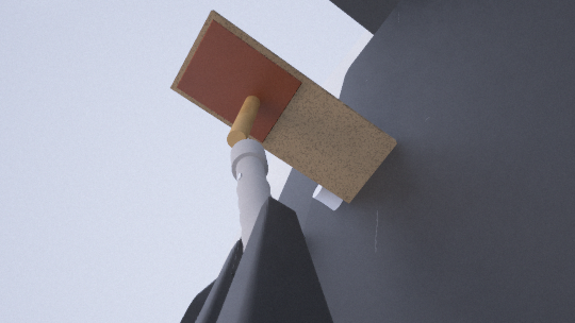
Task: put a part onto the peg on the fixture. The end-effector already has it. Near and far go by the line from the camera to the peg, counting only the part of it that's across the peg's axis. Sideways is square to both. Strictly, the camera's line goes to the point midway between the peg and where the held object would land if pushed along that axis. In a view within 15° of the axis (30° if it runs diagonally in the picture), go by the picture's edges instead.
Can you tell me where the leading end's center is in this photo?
(247, 155)
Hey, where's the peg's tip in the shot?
(236, 139)
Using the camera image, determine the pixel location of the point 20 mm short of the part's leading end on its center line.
(251, 178)
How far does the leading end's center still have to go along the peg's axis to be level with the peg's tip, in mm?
8 mm
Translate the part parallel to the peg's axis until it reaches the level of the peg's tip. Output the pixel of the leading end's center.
(249, 149)
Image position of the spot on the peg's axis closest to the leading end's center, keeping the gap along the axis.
(234, 145)
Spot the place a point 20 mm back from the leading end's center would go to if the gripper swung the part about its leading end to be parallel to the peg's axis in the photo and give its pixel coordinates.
(241, 173)
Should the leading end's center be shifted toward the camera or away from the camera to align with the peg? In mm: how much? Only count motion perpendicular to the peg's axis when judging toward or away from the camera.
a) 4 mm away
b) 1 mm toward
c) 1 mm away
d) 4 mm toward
b
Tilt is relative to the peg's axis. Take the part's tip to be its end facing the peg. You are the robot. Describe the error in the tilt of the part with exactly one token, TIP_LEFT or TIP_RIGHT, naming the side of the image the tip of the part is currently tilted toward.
TIP_LEFT
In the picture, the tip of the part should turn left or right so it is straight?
right
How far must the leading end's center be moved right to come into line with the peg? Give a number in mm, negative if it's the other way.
-6
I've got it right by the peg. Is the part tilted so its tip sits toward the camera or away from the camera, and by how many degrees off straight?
Tip toward the camera, 1.9°
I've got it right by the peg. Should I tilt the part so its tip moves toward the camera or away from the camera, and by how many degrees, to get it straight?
Tip away from the camera, 1.9°
